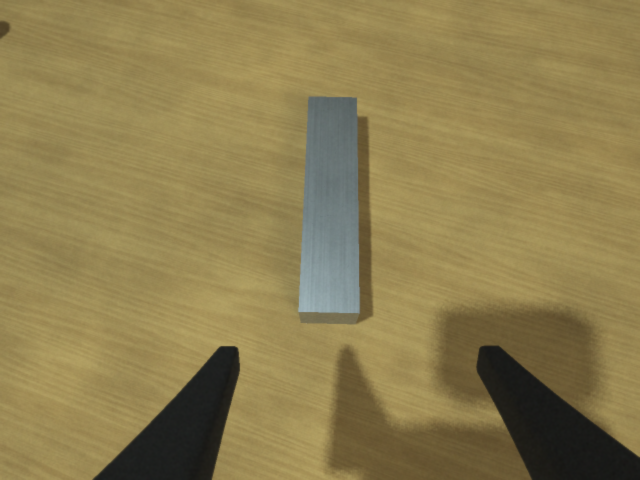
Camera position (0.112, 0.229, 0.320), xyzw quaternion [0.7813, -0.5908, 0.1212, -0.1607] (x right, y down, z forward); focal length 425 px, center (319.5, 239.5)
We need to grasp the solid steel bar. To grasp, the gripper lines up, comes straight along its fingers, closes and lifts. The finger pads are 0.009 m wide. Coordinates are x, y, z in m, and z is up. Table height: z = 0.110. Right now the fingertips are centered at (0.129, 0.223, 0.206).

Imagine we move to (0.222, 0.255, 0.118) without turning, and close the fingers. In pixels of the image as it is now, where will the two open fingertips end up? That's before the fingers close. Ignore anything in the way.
(271, 193) and (385, 193)

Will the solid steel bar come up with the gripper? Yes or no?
Yes

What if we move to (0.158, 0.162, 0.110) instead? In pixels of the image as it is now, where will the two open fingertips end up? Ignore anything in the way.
(416, 363) and (546, 362)

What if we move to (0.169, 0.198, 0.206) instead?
(367, 246) and (582, 245)
